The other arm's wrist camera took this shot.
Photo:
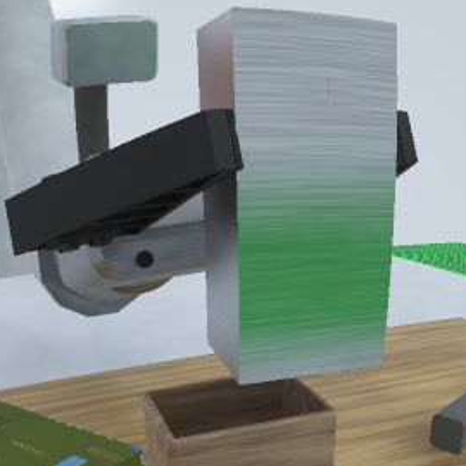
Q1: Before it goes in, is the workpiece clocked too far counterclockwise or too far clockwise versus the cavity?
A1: clockwise

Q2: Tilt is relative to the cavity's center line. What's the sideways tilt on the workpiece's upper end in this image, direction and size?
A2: Right, 2°

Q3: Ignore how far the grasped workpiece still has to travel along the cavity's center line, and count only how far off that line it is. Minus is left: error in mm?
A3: 12.6 mm

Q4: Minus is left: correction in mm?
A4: -12.6 mm

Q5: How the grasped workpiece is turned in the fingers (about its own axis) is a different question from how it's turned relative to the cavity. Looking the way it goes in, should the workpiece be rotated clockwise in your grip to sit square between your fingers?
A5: No

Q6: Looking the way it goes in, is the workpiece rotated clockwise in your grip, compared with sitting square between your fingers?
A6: Yes

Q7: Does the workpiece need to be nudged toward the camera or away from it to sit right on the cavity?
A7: Toward it

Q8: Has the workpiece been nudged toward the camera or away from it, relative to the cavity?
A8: Away from it

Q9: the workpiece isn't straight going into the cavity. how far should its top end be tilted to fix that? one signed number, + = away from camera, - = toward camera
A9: +3°

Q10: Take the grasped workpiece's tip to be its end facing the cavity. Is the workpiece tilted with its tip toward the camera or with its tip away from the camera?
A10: It's tilted 3° with its tip away from the camera.

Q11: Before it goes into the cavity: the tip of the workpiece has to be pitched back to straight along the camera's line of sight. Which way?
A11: Toward the lens
